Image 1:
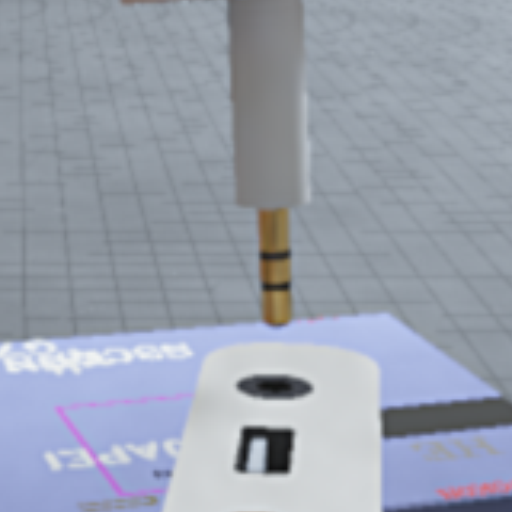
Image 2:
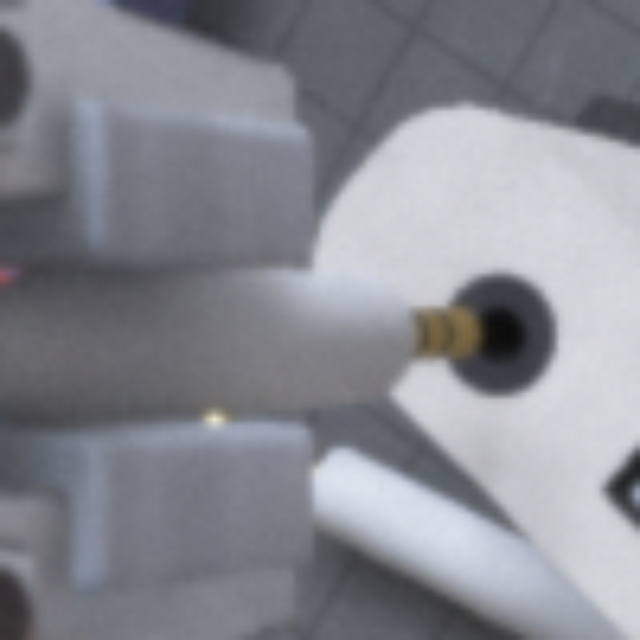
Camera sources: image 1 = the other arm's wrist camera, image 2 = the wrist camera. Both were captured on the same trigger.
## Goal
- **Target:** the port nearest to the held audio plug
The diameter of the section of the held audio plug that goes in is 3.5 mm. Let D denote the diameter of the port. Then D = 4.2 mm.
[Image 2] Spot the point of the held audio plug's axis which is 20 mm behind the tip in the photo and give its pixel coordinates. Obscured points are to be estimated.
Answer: (309, 338)
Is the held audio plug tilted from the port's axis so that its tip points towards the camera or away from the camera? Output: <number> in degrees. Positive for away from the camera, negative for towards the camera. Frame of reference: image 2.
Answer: -5
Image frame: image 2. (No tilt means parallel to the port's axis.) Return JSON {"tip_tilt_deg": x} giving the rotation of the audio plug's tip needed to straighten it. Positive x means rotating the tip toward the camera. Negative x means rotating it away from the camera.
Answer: {"tip_tilt_deg": -5}
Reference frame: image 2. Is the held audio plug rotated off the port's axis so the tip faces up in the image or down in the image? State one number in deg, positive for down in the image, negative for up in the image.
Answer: -1
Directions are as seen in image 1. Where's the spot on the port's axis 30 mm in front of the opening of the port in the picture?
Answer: (285, 126)
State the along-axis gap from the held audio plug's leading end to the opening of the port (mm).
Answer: 7
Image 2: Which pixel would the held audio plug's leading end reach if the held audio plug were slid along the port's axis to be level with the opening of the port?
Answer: (497, 333)
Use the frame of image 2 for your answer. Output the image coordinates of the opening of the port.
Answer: (499, 335)
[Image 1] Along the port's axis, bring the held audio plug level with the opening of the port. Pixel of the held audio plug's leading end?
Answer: (274, 386)
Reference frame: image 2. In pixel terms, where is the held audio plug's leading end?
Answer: (459, 332)
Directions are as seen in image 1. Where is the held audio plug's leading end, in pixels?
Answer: (277, 324)
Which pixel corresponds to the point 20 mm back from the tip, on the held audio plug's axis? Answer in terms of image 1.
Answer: (270, 148)
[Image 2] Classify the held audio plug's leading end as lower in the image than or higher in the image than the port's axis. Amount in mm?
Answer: 0 mm
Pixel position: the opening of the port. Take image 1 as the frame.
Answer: (274, 387)
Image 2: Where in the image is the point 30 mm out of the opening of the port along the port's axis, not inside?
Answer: (320, 332)
